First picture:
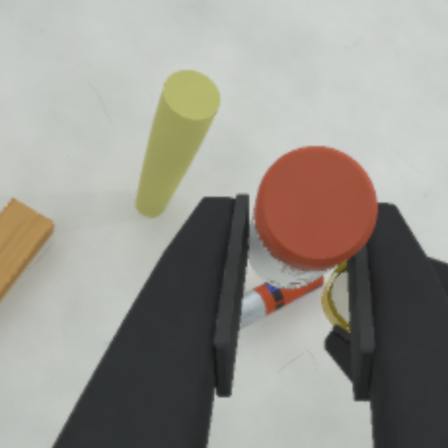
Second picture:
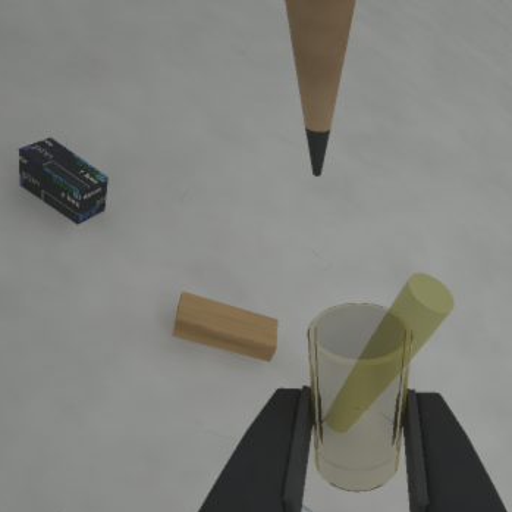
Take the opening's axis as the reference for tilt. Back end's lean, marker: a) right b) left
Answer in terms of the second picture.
a
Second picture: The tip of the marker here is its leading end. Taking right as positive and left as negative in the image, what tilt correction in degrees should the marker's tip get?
3°
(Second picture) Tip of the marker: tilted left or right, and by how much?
Left by 3°
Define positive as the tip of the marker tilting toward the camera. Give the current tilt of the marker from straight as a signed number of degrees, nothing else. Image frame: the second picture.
-5
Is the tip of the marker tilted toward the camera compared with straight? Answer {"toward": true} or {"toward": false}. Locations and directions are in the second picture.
{"toward": false}
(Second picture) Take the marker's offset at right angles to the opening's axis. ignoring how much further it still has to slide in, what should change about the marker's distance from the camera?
make it closer
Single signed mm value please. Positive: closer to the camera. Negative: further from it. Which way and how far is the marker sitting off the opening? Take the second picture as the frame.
-25.2
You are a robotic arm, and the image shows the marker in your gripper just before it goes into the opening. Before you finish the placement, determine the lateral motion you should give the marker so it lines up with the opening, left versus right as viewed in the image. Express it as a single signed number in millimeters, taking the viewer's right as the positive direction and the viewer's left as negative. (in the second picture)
+9.2 mm
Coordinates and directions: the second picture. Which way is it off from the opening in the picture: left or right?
Left
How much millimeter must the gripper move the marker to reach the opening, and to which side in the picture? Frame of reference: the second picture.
9.2 mm to the right
